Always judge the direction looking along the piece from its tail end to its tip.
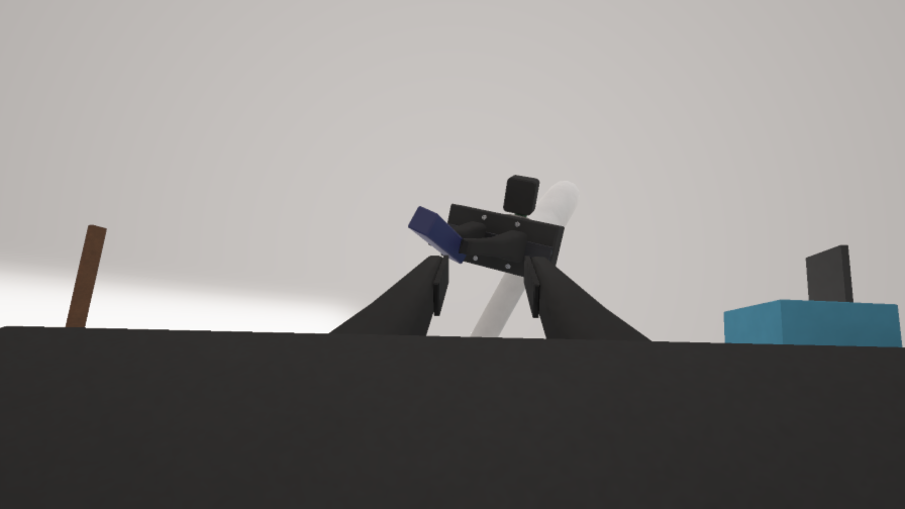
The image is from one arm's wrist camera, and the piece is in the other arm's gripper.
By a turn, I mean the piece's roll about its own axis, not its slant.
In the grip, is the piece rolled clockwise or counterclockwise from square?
Counterclockwise
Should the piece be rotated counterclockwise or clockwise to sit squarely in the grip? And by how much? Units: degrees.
Clockwise, 11 degrees
